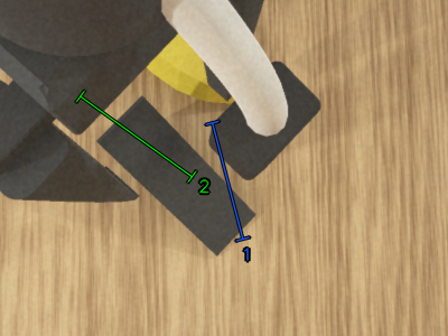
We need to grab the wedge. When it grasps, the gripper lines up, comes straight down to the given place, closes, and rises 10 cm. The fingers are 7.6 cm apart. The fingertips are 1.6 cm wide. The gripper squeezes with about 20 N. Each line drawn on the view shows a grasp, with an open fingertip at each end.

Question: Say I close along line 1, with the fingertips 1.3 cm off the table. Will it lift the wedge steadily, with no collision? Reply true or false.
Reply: false
